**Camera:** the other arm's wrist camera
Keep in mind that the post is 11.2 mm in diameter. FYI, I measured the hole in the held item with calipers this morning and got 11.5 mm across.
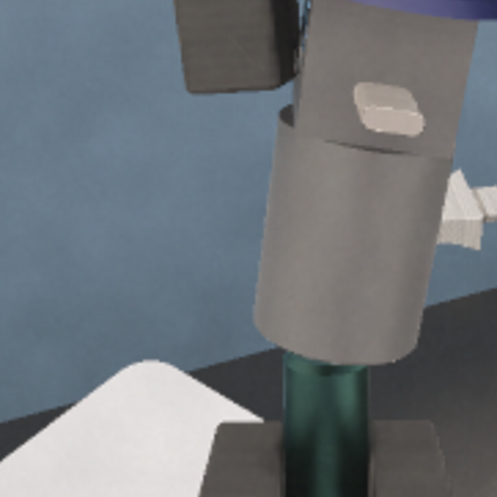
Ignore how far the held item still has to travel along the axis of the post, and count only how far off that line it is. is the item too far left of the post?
no
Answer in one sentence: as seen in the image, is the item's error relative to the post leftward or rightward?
Its error is rightward.
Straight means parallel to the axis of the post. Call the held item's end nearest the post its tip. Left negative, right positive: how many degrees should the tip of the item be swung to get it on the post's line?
8°
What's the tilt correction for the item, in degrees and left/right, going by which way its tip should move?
8° right
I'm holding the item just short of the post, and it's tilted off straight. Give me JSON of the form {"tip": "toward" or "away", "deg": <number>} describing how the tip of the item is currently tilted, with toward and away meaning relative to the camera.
{"tip": "away", "deg": 4}
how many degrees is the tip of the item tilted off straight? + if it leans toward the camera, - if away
-4°
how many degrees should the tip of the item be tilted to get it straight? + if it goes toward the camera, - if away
+4°
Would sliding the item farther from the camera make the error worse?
No
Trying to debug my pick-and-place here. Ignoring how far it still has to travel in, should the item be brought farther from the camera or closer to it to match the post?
Farther
